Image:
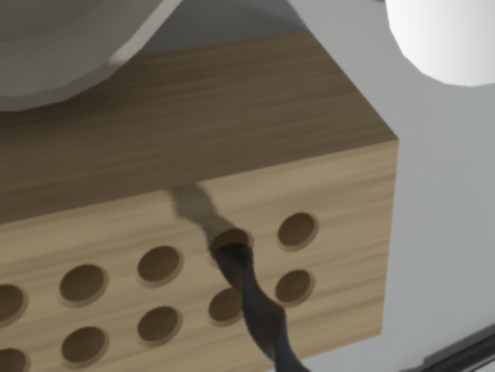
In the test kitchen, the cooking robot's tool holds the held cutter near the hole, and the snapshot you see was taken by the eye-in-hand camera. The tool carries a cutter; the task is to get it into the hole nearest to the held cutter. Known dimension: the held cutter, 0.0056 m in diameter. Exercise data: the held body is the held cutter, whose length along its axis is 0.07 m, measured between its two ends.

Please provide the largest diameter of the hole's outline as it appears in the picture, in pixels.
43 px

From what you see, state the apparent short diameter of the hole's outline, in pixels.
31 px

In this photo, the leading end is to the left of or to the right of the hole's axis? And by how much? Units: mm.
0 mm

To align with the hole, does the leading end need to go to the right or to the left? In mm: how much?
0 mm

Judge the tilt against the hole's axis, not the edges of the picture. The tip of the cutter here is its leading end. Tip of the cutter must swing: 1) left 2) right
2

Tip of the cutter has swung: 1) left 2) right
1

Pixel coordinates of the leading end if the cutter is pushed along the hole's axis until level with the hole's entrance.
[231, 249]

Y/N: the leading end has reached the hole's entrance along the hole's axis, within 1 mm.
yes

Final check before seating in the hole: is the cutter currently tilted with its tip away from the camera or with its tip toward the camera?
It is tilted with its tip 3° away from the camera.

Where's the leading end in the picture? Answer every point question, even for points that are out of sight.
[231, 250]

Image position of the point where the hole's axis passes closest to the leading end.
[231, 249]
